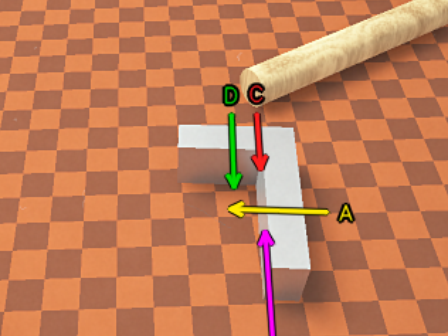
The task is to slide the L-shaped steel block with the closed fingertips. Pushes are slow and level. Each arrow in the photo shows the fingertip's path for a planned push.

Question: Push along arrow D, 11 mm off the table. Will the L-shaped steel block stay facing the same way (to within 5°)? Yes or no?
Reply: No
